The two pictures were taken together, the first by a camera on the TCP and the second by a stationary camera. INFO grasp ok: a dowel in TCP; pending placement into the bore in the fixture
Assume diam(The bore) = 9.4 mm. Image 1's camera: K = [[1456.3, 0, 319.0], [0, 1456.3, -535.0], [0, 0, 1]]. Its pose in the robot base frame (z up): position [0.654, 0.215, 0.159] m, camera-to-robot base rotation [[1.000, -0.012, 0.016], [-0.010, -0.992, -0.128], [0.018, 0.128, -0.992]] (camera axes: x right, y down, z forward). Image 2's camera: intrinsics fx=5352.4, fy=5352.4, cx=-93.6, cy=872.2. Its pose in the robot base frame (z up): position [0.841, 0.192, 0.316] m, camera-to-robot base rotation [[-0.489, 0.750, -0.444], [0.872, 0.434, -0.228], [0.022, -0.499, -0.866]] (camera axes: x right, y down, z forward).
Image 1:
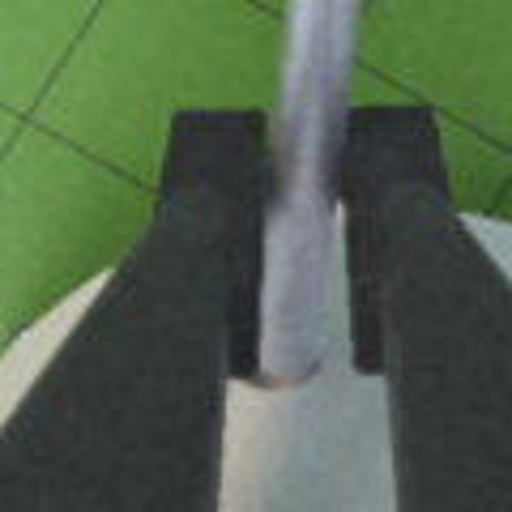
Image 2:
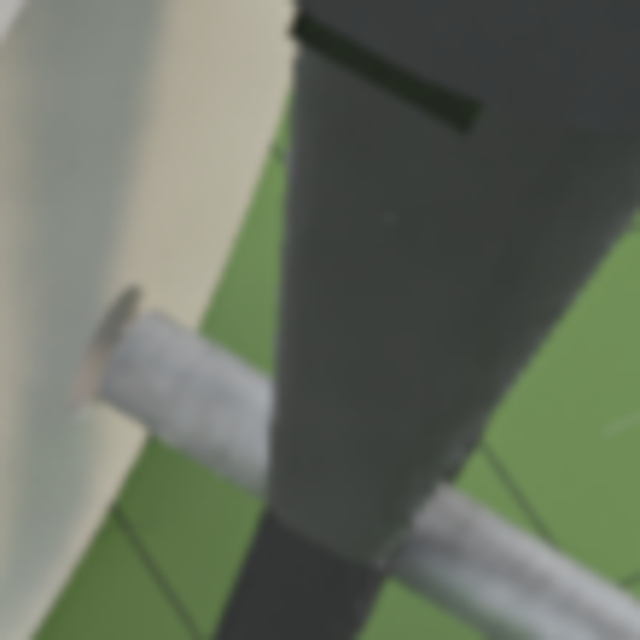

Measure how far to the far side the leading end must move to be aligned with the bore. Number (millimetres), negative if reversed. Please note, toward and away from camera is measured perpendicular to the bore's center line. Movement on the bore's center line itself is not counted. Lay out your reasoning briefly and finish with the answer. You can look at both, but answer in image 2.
Image 2: leading end at (129, 355), bore at (105, 354)
Image 1: leading end at (282, 349), bore at (276, 352)
Let g be the gap along the axis, d the offset away from image 2's camera, and s the offset downward in image 2
s ≈ -0.6 mm
In image 2 it looks 1.4 mm out along the axis: 0.97 g + 0.24 d = 1.4
In image 1 it looks 0.7 mm across the axis (right is positive): -0.53 d + 0.85 s = 0.7
Solving: g = 2.0 mm, d = -2.3 mm
=> +2.3
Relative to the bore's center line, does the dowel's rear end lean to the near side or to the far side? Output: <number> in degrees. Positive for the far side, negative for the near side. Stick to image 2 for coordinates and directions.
-4
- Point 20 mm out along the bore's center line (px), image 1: (273, 166)
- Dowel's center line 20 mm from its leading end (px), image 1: (305, 161)
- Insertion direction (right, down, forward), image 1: [0.01, 0.99, 0.13]
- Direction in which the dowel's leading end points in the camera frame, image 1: [-0.11, 0.99, 0.12]
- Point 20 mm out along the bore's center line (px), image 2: (373, 480)
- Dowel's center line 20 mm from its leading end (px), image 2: (381, 508)
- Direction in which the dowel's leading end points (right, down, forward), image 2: [-0.81, -0.52, 0.28]
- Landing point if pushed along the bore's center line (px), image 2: (101, 342)
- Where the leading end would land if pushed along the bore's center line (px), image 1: (283, 368)
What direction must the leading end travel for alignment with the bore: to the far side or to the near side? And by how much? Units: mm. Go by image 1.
2.2 mm to the far side
